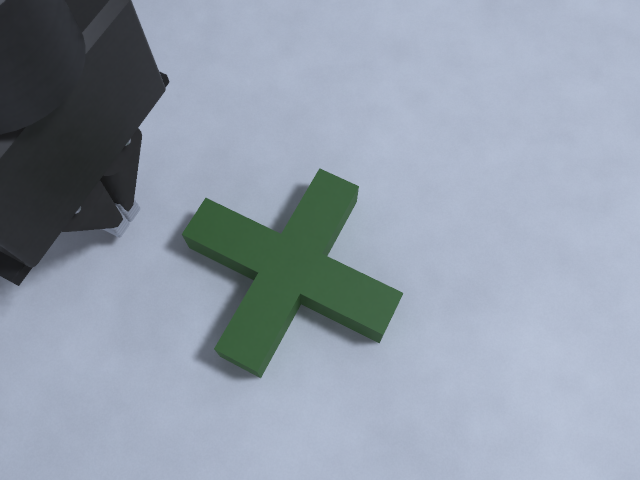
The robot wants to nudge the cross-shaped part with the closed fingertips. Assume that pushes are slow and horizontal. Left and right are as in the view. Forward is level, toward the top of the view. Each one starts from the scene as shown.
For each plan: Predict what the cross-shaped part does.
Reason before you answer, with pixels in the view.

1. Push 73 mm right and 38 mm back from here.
Center of mass: (291, 269)
Path: (116, 215) to (265, 290)
Looking along the push, its line passes 15 mm right of the center of mass.
Pushing on the right turns it counterclockwise.
Answer: It slides, and turns counterclockwise by about 10° (seen from above).

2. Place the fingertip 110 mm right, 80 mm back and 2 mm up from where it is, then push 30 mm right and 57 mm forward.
Center of mass: (291, 269)
Path: (346, 385) to (407, 259)
Looking along the push, its line passes 46 mm right of the center of mass.
Pushing on the right turns it counterclockwise.
Answer: It slides, and turns counterclockwise by about 40° (seen from above).

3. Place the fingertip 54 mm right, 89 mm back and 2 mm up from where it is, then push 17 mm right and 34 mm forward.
Center of mass: (291, 269)
Path: (215, 405) to (259, 327)
Looking along the push, its line passes 1 mm right of the center of mass.
That leaves almost no lever to turn it.
Answer: It slides along with almost no turn.
